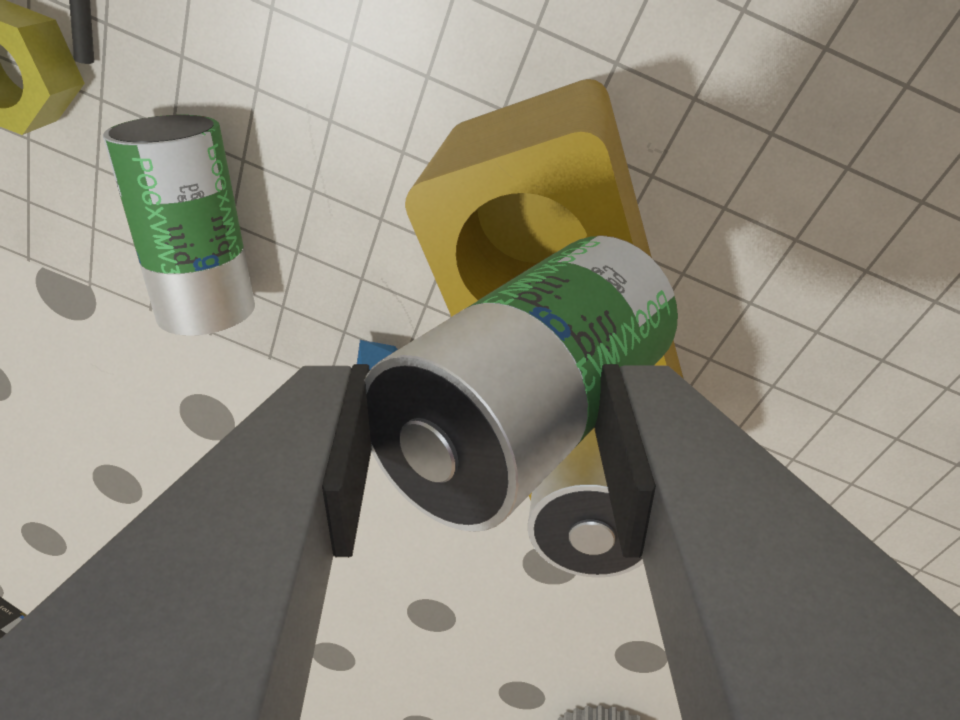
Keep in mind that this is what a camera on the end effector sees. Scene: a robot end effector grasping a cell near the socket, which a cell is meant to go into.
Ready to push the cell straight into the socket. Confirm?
No. Swing the cell's tail end 27° right, pivoting on its tip. Shift the cell 16.7 mm left and 1.5 mm toward the camera. Then guide it straight in.
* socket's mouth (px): (522, 259)
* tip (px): (608, 306)
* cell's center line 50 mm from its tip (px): (431, 448)
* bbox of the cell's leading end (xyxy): [545, 235, 678, 371]
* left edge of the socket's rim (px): (455, 251)
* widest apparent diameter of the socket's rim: 136 px
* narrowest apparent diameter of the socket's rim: 124 px
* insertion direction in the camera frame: [0.16, -0.54, 0.83]
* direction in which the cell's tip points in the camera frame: [0.59, -0.42, 0.69]
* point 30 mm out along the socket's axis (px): (502, 338)
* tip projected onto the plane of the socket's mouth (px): (608, 275)
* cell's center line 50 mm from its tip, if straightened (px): (605, 506)
